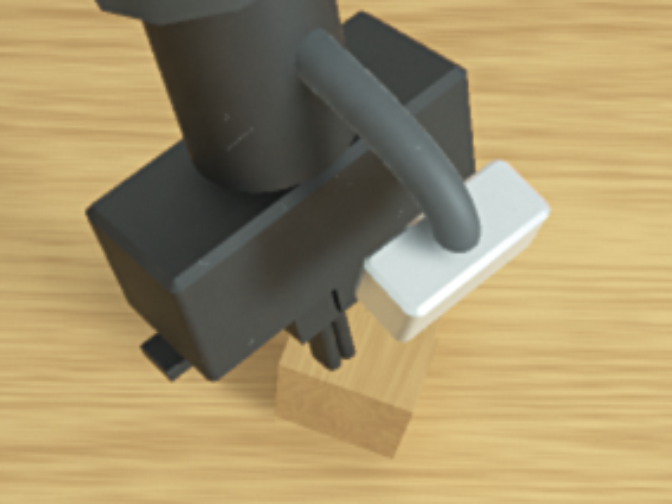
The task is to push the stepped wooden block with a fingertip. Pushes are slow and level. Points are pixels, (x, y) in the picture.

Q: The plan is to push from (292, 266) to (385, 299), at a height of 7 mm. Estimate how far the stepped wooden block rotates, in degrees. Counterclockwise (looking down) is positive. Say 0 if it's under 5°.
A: -31
